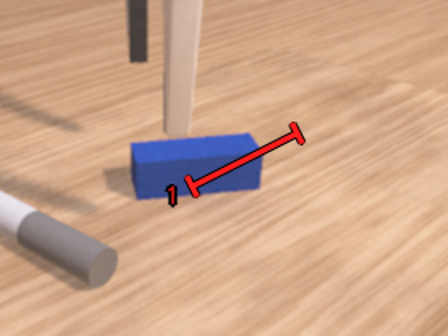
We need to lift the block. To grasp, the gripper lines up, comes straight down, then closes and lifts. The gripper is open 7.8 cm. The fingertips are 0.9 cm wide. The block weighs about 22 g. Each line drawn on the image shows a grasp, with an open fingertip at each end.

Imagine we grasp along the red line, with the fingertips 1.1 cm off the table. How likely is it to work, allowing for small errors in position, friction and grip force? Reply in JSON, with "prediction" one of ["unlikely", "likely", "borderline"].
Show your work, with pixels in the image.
Open fingertips: (192, 186) and (297, 133)
Way in: clear.
The fingers overlap it by 0.9 cm from their tips.
They meet a corner or a slope.
That's too steep for friction to hold.
Answer: {"prediction": "unlikely"}
